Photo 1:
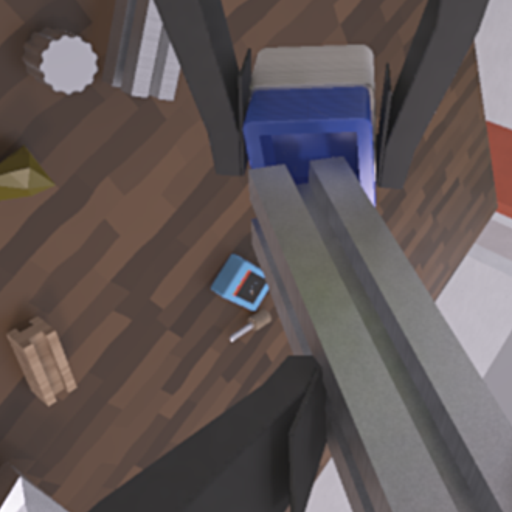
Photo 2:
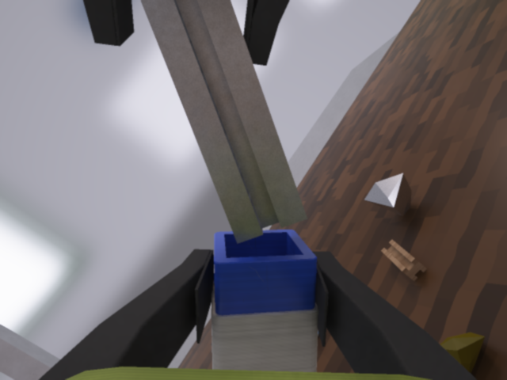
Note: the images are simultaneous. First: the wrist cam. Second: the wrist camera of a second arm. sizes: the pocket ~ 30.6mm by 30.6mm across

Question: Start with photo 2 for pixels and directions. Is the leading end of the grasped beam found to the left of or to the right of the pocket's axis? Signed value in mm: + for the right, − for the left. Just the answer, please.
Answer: 4.5
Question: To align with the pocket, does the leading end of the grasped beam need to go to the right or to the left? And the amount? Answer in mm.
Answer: 4.5 mm left
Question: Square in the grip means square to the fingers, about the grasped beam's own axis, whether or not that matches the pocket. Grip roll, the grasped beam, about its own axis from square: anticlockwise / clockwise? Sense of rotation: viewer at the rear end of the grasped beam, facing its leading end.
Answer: Clockwise
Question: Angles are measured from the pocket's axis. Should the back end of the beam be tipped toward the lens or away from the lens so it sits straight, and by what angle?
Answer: Away from the lens, 2°
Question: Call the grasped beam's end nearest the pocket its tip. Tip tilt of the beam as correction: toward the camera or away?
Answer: As correction, the tip should be tilted 2° toward the camera.
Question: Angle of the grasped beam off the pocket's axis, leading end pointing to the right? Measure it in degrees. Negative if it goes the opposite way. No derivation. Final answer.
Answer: 20
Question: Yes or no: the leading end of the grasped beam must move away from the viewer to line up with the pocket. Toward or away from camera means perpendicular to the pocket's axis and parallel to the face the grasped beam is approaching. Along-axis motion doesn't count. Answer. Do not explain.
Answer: No
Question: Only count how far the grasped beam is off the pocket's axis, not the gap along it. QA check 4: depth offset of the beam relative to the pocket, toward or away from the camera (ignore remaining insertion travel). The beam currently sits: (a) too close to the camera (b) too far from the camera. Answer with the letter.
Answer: b
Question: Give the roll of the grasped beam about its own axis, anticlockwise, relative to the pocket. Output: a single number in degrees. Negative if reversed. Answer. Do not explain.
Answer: -7
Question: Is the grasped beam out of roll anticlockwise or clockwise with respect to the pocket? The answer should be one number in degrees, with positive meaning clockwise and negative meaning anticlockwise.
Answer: 7
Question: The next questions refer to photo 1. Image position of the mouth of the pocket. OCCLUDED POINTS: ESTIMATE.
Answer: (313, 173)
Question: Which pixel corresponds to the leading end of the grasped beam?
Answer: (296, 201)
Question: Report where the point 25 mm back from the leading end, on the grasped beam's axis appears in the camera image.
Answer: (321, 251)
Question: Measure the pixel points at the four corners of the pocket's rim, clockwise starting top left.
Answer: (258, 135), (357, 131), (362, 207), (273, 211)
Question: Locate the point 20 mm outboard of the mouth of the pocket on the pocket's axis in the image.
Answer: (309, 211)
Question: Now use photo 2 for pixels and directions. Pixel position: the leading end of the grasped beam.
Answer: (270, 221)
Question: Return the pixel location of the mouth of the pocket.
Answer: (260, 243)
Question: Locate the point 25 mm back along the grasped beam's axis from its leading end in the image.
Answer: (251, 169)
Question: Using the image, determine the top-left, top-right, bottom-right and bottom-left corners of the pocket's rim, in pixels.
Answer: (224, 234), (286, 231), (303, 254), (226, 258)
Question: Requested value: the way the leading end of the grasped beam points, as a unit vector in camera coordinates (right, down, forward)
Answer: [0.35, 0.92, 0.17]
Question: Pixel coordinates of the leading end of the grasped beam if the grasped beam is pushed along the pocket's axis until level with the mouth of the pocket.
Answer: (270, 239)
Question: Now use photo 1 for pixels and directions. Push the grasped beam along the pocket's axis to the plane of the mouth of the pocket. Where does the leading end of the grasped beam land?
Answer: (298, 185)
